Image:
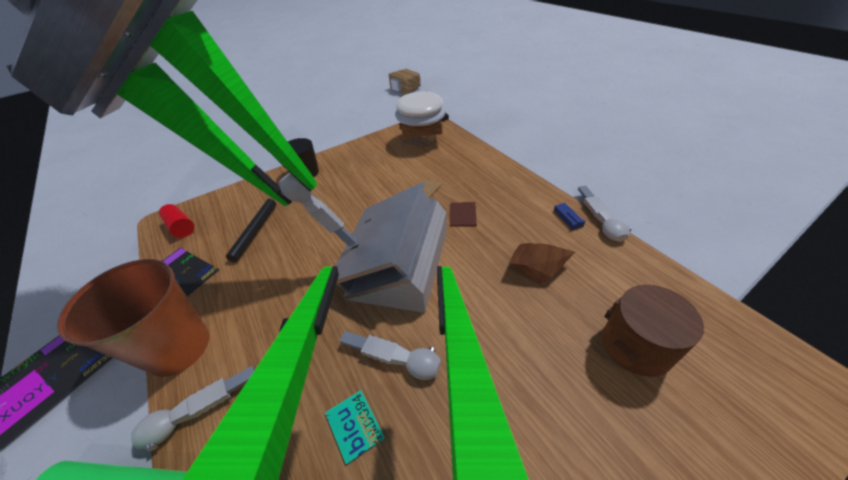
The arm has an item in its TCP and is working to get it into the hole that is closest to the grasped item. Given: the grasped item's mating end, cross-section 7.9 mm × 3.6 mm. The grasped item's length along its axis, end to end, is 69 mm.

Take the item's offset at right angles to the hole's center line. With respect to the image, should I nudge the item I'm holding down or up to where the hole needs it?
down
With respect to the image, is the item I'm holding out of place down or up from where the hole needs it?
up
